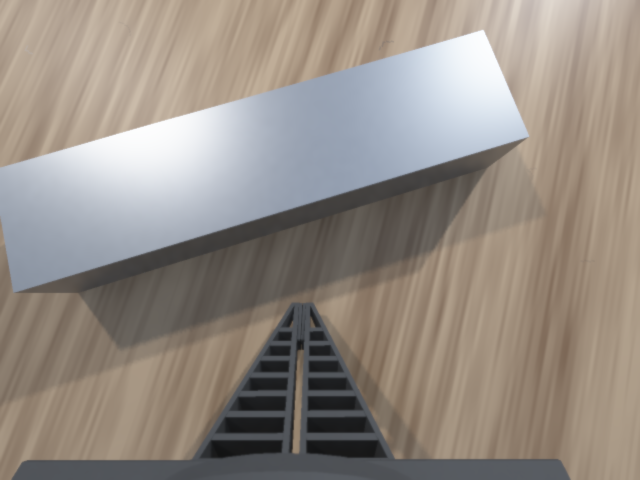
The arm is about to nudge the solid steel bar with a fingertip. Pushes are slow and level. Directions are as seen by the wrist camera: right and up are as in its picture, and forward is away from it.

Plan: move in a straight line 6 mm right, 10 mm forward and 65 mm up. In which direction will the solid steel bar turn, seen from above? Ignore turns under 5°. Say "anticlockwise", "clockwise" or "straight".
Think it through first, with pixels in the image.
The push goes from [302, 307] to [319, 138].
In the image, it goes mostly up.
The center of mass is at [269, 168]. Projected to the push's height, it's at [273, 177].
The push's line passes right of the center of mass.
Pushing up, right of the center of mass, turns it counterclockwise.
Answer: anticlockwise
